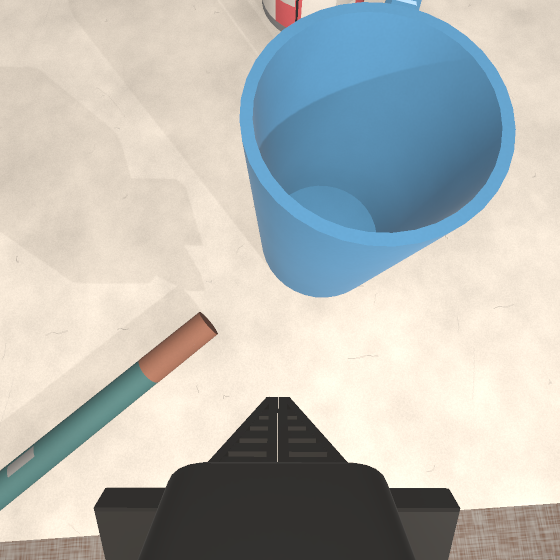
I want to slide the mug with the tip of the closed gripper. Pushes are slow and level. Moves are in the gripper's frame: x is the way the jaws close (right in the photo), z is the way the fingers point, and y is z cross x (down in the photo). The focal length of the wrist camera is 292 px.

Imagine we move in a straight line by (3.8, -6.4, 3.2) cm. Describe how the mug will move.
It slides, and turns counterclockwise by about 15° (seen from above).
